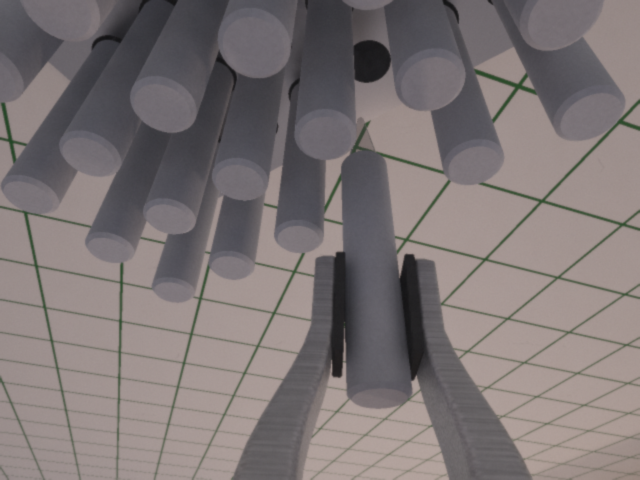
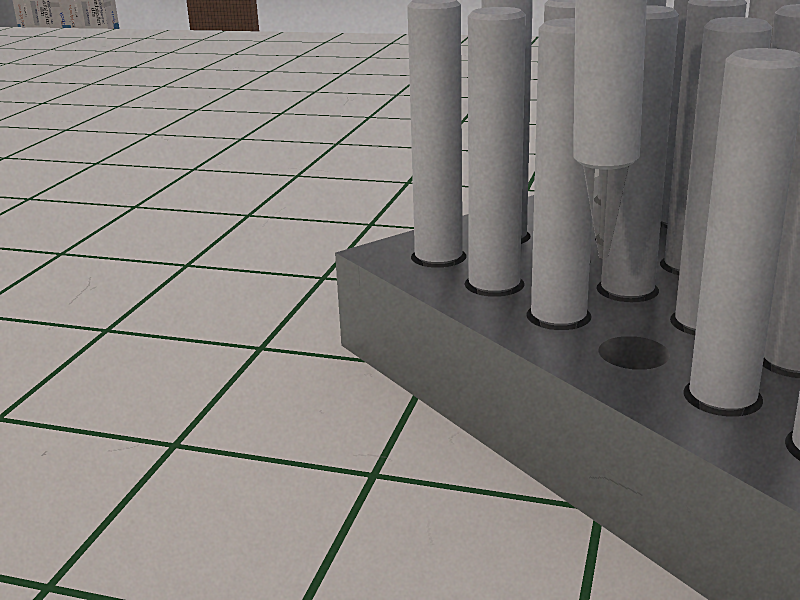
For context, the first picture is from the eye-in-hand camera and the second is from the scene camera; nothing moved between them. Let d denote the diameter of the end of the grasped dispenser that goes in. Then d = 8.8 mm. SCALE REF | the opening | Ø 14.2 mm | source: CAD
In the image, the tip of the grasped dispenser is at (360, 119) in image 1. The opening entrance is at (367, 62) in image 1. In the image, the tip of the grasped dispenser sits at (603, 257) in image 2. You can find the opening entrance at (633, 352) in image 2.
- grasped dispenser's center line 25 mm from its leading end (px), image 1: (364, 179)
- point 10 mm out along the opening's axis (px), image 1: (369, 79)
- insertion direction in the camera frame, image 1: [0.03, -0.76, 0.65]
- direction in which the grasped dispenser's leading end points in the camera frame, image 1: [0.01, -0.78, 0.63]
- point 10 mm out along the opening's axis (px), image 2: (637, 308)
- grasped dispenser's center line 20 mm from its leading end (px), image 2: (606, 159)
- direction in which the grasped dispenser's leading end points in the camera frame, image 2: [0.07, 0.89, 0.44]
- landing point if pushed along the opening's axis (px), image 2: (597, 348)
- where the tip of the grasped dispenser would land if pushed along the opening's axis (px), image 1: (358, 82)
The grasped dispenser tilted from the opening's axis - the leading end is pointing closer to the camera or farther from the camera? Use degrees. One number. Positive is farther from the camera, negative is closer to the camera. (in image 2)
1.5
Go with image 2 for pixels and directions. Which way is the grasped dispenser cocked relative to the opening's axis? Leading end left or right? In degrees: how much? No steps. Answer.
1.6° right
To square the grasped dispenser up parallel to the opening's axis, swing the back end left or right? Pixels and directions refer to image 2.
right
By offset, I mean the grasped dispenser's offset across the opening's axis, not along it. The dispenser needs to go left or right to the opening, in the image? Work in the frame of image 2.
Right
